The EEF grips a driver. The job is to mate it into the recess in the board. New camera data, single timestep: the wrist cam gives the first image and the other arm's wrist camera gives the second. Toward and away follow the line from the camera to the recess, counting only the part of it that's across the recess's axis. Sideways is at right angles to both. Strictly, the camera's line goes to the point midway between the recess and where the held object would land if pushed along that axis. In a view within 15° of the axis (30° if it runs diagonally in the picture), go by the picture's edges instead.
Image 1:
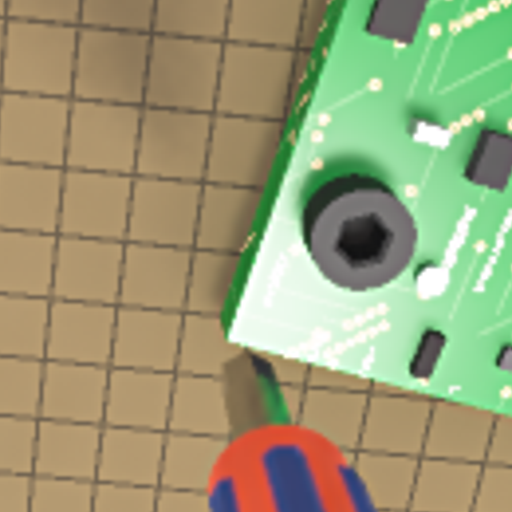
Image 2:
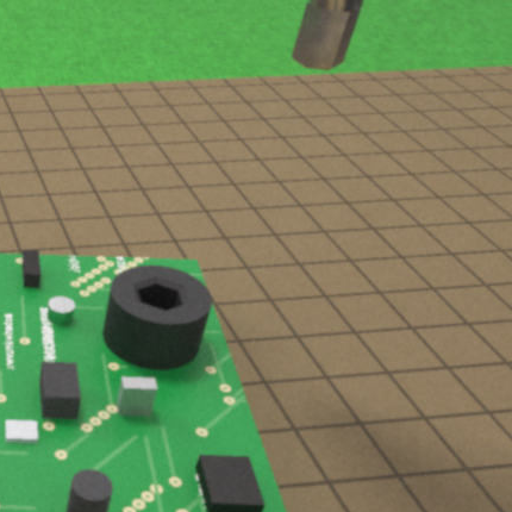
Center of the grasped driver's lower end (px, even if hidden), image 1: (246, 374)
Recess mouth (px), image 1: (363, 241)
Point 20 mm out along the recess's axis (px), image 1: (389, 278)
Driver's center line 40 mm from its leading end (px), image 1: (285, 509)
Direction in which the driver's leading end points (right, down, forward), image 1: [0.02, -0.37, 0.93]
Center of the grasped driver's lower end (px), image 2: (316, 62)
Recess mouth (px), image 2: (160, 293)
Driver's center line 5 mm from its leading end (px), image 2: (325, 33)
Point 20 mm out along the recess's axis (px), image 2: (181, 201)
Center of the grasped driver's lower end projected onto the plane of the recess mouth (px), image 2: (257, 253)
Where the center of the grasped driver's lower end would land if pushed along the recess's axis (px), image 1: (220, 286)
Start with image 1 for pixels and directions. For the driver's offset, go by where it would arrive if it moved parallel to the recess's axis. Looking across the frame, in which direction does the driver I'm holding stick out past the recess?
To the left.
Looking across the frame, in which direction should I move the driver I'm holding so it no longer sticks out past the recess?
To the right.
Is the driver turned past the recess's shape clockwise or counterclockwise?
counterclockwise
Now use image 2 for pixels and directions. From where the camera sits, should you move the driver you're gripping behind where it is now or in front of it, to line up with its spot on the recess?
In front
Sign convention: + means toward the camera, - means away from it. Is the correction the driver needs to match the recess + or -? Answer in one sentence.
The correction is +.
